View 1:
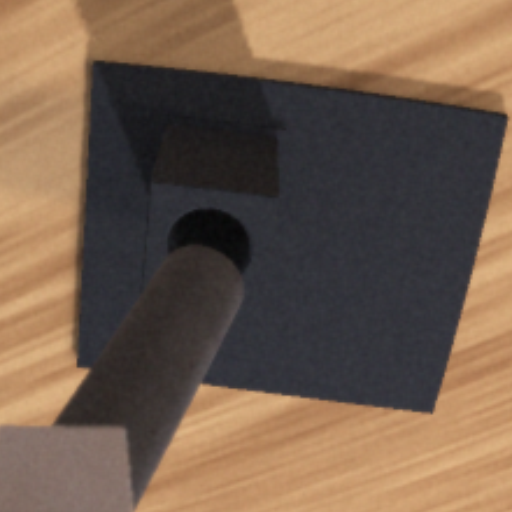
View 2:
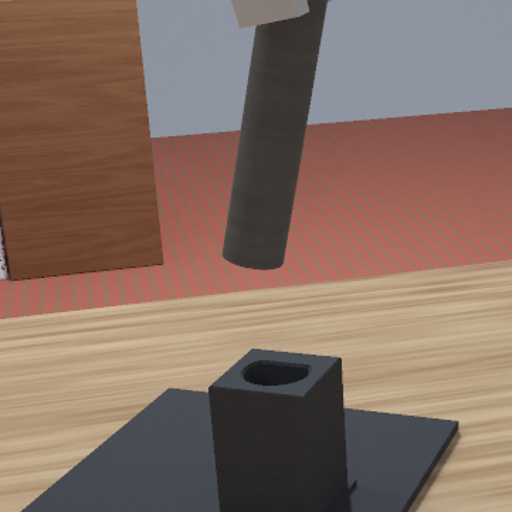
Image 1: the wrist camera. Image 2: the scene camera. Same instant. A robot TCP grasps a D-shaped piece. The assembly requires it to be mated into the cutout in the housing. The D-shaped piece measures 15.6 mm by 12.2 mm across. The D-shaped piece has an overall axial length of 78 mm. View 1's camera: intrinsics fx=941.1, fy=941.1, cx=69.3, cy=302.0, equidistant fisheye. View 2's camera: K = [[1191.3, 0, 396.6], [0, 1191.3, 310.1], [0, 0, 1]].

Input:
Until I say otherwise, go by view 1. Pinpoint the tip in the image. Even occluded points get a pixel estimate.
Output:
[201, 284]
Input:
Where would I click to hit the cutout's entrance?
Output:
[208, 247]
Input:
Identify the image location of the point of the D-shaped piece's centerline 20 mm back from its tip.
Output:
[165, 345]
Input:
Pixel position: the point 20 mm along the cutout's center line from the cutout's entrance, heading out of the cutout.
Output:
[201, 291]
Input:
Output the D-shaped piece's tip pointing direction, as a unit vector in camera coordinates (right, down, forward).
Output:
[0.39, -0.49, 0.77]
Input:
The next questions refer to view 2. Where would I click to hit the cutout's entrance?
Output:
[276, 371]
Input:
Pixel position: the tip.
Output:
[252, 258]
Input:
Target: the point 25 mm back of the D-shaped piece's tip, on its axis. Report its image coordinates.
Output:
[267, 163]
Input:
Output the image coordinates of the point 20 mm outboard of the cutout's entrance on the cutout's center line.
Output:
[271, 301]
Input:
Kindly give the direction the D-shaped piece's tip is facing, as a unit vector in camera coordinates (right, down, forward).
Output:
[-0.19, 0.92, 0.35]
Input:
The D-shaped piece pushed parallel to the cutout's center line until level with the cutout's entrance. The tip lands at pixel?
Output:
[262, 385]
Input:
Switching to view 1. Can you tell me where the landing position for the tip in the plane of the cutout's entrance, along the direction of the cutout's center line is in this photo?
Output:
[211, 207]
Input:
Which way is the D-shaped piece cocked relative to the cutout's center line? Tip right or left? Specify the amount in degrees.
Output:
12 degrees right
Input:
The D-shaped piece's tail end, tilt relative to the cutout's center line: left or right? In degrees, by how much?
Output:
12 degrees left
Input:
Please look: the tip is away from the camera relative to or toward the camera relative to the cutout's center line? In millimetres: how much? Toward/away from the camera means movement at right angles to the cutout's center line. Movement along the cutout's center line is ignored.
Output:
9.4 mm toward
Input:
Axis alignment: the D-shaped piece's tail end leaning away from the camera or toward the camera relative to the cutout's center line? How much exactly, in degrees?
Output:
4 degrees away
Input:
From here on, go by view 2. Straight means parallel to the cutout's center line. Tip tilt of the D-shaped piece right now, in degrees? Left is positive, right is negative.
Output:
+13°
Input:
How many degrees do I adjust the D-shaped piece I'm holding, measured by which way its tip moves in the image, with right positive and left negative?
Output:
13°
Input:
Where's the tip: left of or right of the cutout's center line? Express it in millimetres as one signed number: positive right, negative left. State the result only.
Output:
-3.9
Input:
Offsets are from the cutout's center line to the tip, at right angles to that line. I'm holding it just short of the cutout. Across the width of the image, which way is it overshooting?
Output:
To the left.
